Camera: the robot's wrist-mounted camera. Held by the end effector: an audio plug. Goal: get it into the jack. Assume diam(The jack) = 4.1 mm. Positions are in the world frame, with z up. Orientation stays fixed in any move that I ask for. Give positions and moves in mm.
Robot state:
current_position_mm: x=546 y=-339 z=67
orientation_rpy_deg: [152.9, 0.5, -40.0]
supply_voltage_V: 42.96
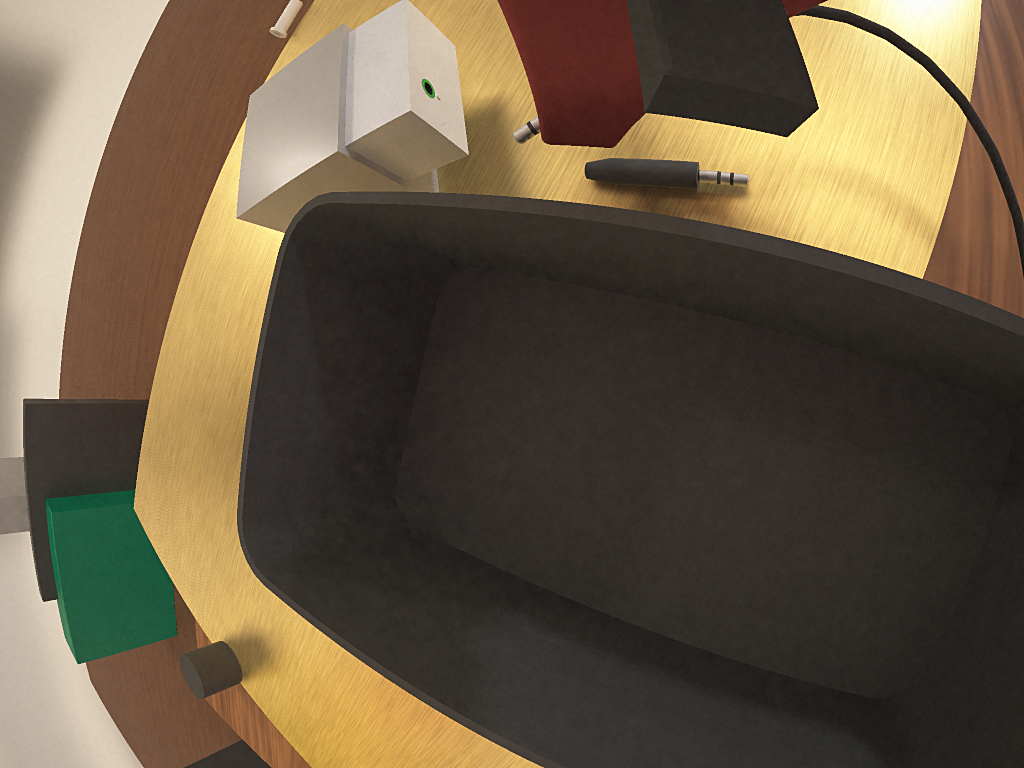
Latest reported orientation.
[152.9, 0.5, -40.0]
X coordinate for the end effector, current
546 mm
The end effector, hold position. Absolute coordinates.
x=546 y=-339 z=67
